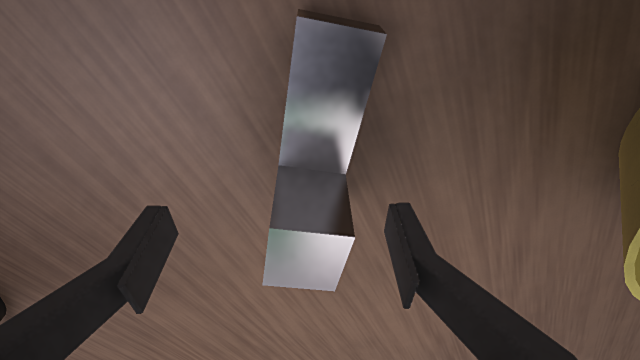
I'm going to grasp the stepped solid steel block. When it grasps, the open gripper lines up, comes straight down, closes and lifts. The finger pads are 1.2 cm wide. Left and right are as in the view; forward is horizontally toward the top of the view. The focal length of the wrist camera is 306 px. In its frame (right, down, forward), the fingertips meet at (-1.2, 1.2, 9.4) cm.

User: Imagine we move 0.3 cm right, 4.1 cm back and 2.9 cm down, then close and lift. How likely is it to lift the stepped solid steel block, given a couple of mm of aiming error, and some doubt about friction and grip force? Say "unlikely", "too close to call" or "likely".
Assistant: likely
